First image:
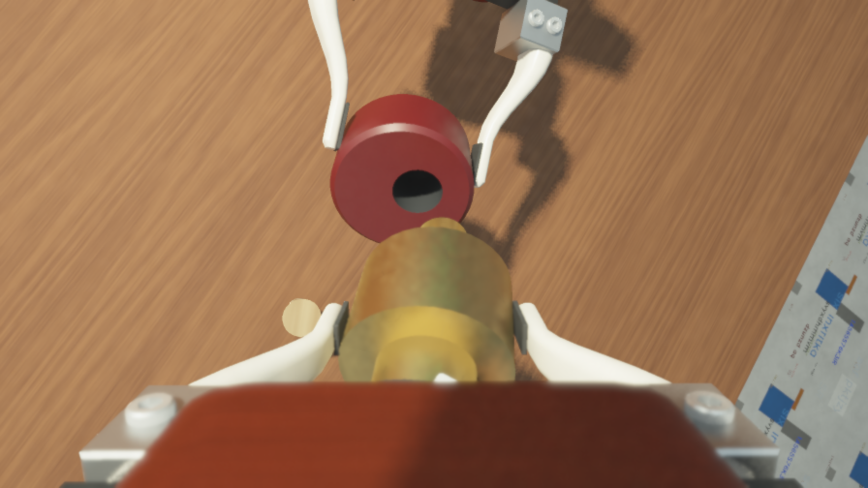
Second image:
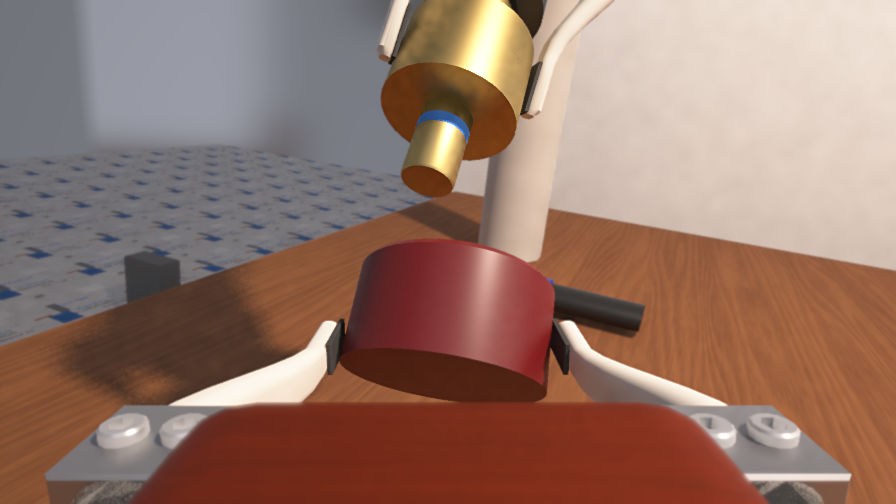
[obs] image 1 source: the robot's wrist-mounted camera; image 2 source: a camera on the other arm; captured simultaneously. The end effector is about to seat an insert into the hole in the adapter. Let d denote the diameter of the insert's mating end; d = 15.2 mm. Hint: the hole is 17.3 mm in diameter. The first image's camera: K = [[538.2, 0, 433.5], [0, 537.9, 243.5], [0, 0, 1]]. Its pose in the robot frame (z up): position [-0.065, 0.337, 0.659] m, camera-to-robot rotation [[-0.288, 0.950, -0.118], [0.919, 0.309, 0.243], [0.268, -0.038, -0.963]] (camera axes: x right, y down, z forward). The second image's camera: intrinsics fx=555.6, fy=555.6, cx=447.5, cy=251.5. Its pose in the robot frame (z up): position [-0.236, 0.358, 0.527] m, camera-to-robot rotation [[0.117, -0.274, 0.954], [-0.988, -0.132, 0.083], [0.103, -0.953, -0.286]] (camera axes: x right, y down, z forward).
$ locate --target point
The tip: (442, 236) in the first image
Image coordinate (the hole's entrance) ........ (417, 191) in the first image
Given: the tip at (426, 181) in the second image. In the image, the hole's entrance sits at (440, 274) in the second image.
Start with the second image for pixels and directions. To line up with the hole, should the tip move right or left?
right
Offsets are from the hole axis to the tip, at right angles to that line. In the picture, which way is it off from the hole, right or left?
left
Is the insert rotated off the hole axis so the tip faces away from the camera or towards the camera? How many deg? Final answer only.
1° towards
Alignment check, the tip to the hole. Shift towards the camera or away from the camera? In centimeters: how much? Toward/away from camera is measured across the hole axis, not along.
0.17 cm away
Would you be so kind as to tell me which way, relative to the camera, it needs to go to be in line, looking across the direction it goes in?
Away from the camera
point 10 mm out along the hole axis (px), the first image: (416, 208)
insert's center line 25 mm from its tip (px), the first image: (435, 291)
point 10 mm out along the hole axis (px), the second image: (446, 239)
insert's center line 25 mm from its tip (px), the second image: (448, 112)
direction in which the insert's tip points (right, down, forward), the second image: [-0.24, 0.86, -0.44]
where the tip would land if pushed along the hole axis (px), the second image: (409, 265)
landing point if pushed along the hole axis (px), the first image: (441, 193)
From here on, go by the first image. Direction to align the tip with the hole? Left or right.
left
